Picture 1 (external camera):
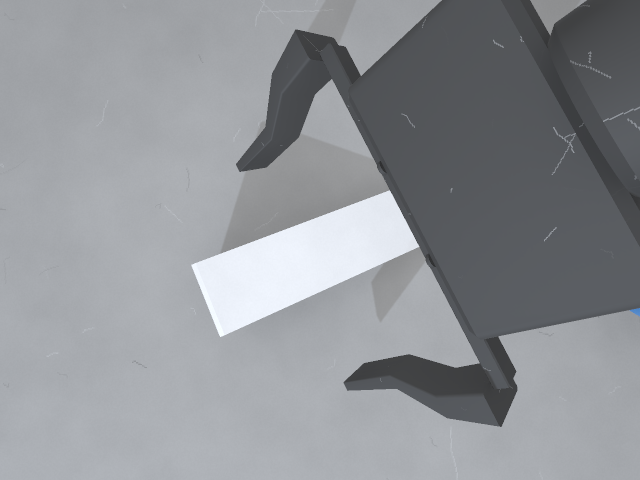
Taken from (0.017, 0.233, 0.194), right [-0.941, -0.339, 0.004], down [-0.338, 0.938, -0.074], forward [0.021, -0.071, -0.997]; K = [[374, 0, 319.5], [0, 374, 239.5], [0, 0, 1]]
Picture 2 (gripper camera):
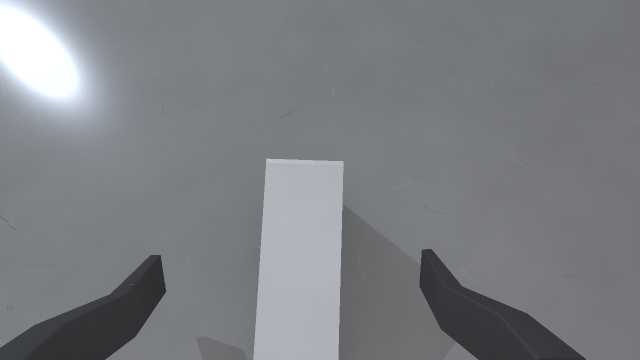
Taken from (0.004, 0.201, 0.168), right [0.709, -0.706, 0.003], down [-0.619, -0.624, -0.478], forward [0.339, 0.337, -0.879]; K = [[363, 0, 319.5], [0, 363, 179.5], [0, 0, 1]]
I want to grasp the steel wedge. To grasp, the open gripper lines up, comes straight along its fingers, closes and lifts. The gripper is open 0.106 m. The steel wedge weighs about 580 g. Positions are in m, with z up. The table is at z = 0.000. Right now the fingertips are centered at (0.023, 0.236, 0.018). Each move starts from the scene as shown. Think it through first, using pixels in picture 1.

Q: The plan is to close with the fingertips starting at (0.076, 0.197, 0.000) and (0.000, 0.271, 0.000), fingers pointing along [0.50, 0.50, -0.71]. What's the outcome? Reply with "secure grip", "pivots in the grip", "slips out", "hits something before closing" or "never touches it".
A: Open fingertips: (236, 164) and (322, 349)
Their height above the table: 0.000 m
Way in: a finger hits the table at (346, 346).
Answer: hits something before closing

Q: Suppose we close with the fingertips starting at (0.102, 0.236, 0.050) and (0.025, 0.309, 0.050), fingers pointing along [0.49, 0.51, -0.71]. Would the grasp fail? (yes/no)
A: Open fingertips: (109, 199) and (226, 452)
Their height above the table: 0.050 m
Way in: clear.
Between the pads: nothing. They close 0.008 m to the side of it.
Answer: yes

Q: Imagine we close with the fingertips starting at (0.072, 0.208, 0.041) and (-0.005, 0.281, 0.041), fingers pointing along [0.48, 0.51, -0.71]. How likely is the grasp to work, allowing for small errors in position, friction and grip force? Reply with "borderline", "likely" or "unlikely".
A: Open fingertips: (213, 166) and (329, 400)
Their height above the table: 0.041 m
Way in: clear.
Between the pads: nothing. They close 0.007 m short of it.
Answer: unlikely
